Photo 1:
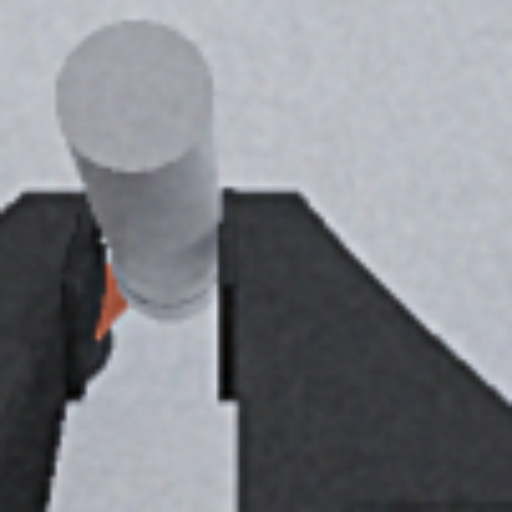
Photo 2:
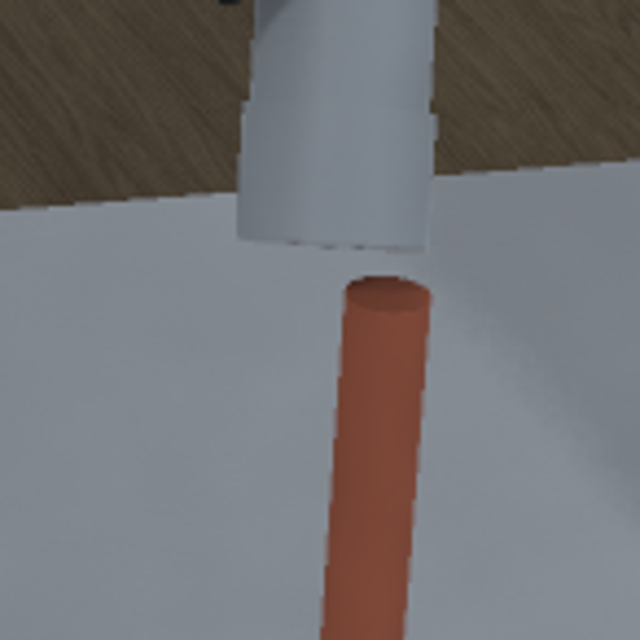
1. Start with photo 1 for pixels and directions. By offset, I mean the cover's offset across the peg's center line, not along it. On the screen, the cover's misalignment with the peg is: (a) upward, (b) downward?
(b) downward
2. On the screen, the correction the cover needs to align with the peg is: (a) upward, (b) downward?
(a) upward
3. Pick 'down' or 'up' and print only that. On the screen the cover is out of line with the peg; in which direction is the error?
down
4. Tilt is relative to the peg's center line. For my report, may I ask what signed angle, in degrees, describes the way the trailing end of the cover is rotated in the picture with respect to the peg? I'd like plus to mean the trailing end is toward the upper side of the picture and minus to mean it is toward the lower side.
-10°
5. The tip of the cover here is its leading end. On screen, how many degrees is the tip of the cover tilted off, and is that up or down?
10°, up
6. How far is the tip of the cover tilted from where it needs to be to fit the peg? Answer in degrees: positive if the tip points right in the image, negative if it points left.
+22°
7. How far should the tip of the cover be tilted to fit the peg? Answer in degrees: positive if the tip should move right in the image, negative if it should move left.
-22°
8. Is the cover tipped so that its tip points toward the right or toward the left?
Its tip points toward the right.
